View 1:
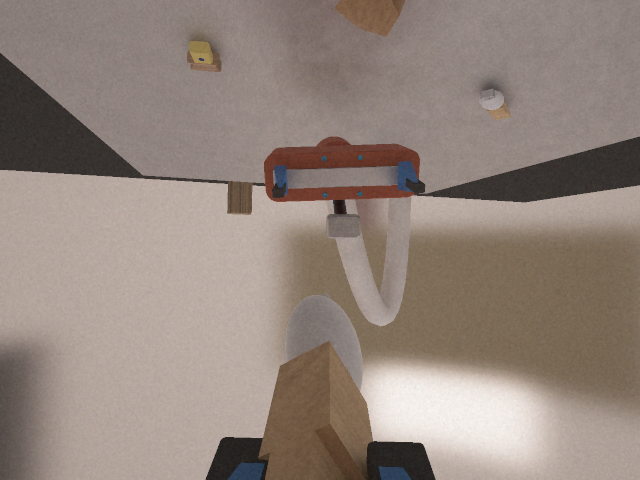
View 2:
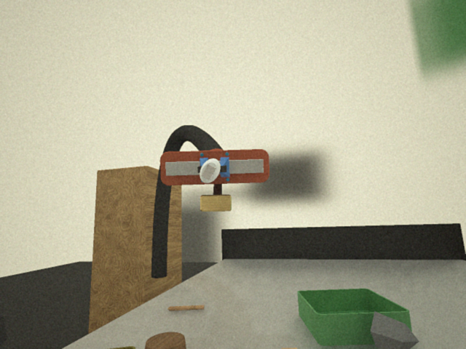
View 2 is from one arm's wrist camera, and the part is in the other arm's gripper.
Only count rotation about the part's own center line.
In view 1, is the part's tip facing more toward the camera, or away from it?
away
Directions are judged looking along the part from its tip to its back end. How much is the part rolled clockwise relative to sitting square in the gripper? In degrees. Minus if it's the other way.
30
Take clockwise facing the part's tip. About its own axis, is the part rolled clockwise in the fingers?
yes
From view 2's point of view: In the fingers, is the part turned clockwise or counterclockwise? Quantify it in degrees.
clockwise, 30°
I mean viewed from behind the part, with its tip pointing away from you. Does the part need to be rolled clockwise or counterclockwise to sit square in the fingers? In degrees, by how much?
clockwise, 30°
